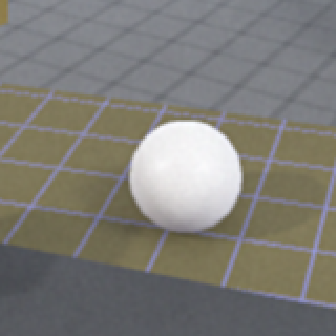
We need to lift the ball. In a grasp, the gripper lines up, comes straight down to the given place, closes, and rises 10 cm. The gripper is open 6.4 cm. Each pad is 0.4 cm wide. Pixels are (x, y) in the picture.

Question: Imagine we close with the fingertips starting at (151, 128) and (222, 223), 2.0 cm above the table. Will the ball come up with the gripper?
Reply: Yes.
